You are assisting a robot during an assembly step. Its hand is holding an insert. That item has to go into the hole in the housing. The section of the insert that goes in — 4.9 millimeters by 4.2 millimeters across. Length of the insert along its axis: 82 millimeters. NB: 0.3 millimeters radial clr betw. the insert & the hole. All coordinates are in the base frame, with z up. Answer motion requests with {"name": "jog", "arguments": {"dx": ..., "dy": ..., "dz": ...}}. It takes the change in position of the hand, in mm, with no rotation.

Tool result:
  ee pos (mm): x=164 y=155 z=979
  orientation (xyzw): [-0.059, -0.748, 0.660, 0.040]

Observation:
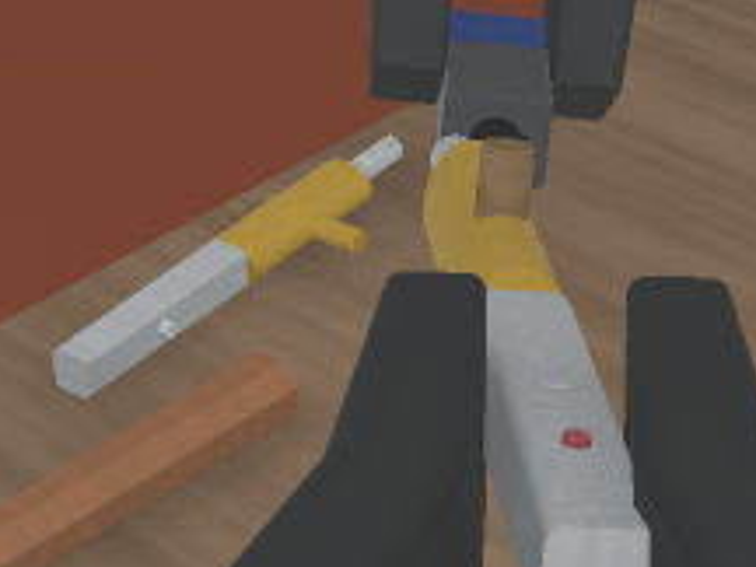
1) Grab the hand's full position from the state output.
x=164 y=155 z=979

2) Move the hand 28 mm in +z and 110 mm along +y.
{"name": "jog", "arguments": {"dx": 0, "dy": 110, "dz": 28}}
